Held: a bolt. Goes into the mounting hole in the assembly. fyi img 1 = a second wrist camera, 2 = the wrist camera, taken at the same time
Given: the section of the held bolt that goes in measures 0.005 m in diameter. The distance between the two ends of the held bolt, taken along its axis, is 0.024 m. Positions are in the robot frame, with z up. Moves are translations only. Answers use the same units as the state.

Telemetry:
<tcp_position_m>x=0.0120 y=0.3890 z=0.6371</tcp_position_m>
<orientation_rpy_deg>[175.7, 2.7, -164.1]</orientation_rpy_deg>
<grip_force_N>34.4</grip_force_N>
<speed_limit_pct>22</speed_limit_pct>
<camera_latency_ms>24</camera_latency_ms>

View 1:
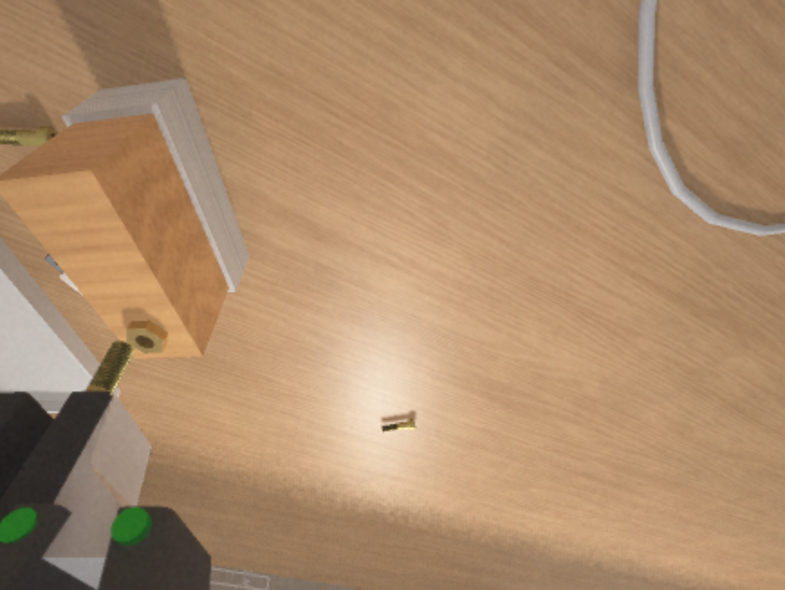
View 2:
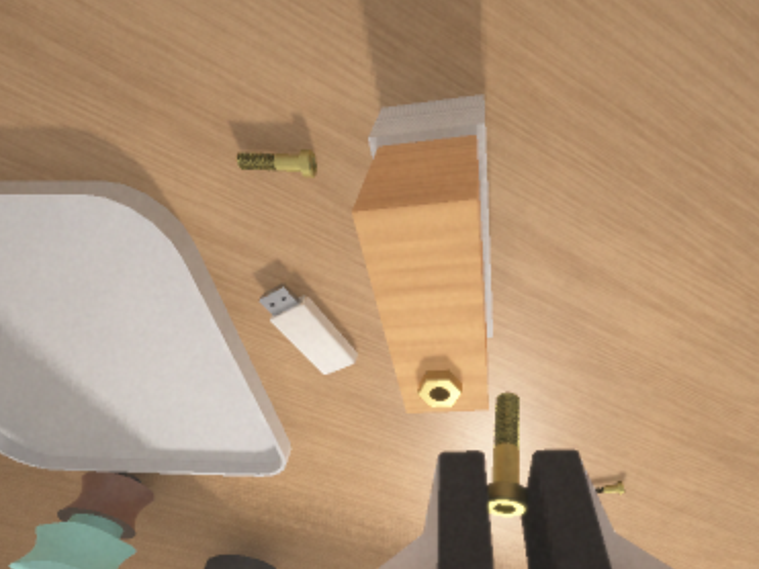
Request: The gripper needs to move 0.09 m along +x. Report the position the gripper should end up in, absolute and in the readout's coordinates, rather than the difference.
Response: x=0.1020 y=0.3890 z=0.6371

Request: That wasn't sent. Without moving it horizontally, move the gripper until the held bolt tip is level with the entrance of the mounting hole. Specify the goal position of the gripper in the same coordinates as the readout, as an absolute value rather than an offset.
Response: x=0.0120 y=0.3890 z=0.6122
